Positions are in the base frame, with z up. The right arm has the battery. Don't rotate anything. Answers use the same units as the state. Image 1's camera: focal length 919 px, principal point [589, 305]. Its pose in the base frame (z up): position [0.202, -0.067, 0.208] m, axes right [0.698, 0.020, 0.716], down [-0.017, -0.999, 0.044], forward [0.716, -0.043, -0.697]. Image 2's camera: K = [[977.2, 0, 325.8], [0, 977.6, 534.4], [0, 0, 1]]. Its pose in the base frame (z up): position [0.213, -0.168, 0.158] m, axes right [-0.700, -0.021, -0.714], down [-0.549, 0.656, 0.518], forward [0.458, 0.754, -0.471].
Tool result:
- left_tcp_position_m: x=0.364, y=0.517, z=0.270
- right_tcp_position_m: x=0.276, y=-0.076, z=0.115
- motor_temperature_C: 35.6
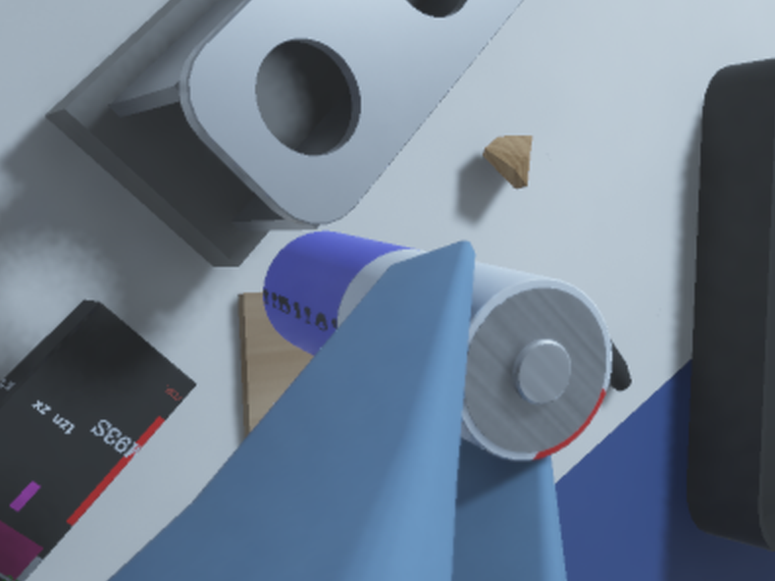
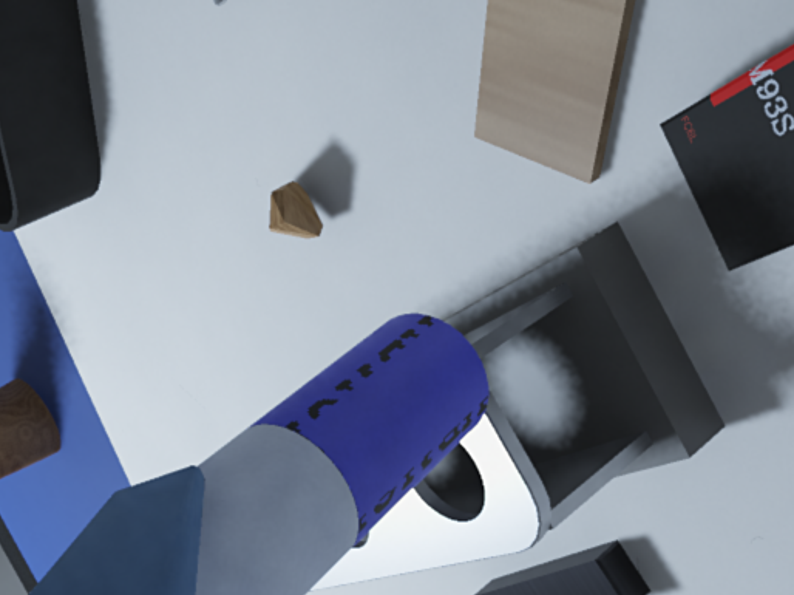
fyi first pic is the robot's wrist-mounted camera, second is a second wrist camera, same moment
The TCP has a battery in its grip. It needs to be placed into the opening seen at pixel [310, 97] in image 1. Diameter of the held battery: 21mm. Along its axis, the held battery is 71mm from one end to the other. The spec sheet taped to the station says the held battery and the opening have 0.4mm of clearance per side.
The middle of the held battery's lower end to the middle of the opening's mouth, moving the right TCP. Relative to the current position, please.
x=0.006, y=0.036, z=-0.015

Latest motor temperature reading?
35.6 C

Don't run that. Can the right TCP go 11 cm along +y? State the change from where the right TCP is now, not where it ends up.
x=0.000, y=0.110, z=0.000
